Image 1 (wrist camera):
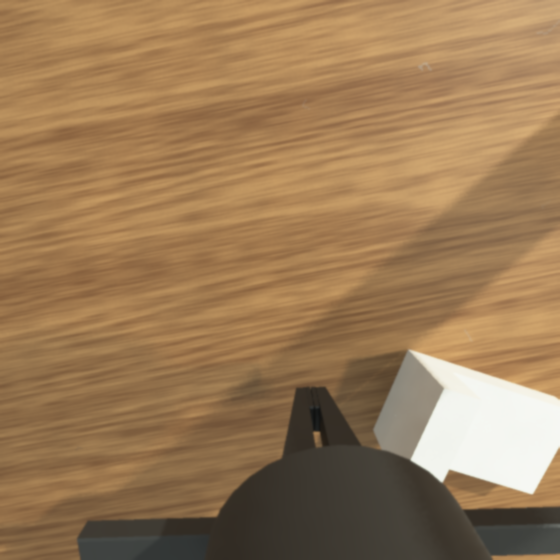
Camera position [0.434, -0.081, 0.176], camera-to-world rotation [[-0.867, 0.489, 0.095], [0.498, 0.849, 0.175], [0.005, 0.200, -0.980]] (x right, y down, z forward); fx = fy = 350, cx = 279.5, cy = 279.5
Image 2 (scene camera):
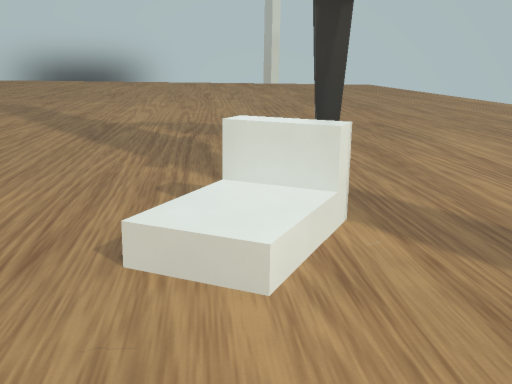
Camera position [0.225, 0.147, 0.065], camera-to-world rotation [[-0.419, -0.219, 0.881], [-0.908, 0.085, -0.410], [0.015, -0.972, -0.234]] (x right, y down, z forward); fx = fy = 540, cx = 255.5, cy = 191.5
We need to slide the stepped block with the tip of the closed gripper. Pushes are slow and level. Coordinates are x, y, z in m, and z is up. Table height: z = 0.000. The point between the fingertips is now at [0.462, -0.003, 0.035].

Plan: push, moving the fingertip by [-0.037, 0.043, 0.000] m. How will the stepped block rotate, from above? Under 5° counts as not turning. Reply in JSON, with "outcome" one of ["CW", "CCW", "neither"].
{"outcome": "neither"}

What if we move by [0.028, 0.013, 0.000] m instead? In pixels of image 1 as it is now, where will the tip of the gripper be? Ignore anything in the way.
[270, 447]

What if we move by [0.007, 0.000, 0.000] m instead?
[296, 405]
